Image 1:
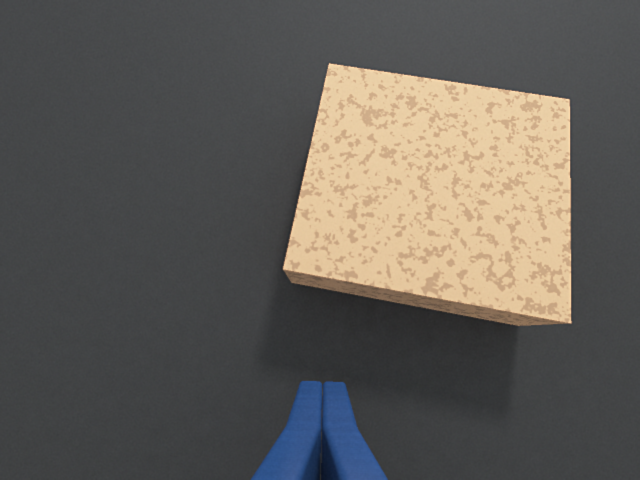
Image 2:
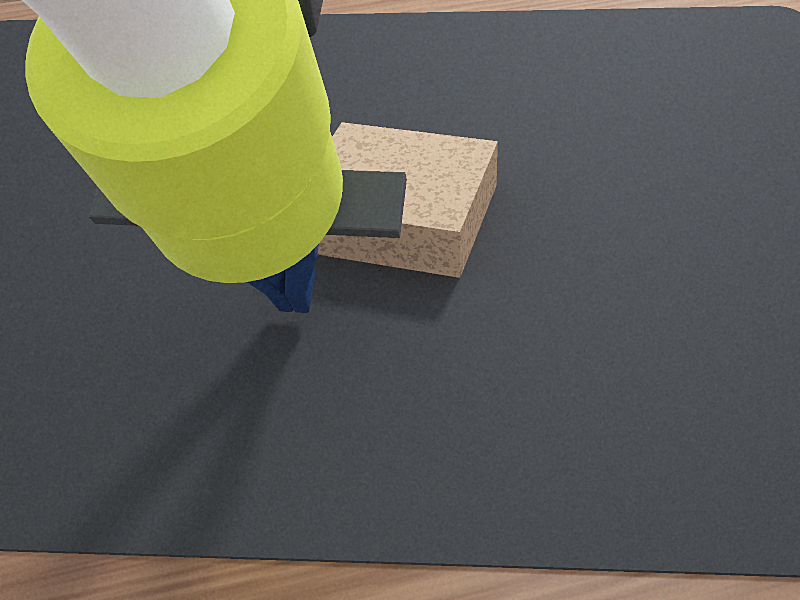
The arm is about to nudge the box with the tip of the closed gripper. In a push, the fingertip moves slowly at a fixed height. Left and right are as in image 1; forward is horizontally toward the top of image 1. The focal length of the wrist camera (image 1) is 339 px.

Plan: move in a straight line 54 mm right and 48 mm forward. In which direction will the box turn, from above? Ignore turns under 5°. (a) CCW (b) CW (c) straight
a

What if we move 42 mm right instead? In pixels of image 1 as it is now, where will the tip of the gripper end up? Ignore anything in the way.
(466, 412)

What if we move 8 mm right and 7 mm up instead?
(351, 417)

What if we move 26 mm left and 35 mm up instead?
(188, 450)
